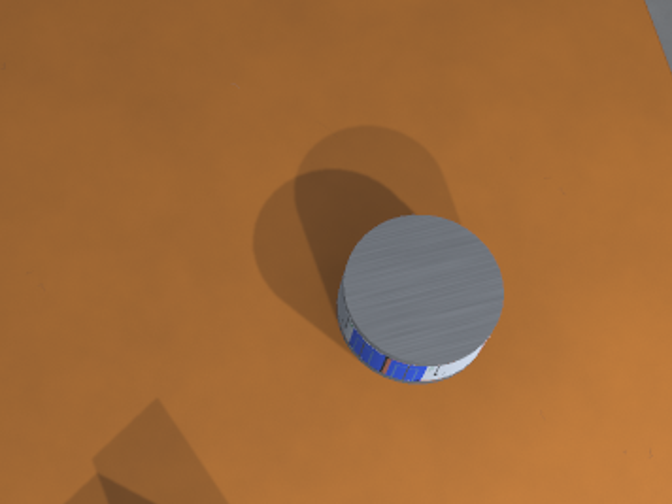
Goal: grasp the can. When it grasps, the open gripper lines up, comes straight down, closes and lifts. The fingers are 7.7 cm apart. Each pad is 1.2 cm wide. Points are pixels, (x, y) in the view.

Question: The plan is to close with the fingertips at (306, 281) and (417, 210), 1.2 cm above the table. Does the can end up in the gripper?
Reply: No
